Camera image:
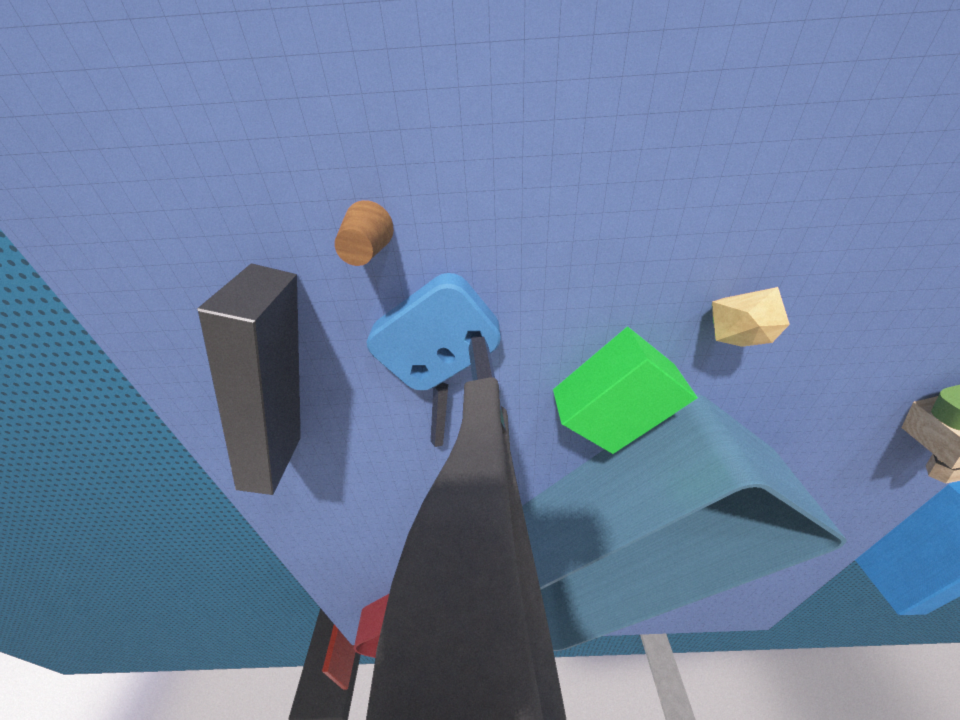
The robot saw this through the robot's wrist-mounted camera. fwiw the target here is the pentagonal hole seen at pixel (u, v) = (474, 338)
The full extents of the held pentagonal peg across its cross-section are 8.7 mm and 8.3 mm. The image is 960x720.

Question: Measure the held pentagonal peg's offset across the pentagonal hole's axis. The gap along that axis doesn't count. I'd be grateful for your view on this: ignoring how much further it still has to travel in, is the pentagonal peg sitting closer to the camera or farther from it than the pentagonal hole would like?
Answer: closer
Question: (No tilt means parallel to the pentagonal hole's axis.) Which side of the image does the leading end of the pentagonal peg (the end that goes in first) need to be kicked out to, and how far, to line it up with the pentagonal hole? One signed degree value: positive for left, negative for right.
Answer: -5°
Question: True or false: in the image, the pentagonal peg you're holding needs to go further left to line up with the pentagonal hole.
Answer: True
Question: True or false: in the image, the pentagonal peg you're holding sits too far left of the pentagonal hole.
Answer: False
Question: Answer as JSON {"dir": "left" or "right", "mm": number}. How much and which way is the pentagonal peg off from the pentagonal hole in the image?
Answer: {"dir": "right", "mm": 2}
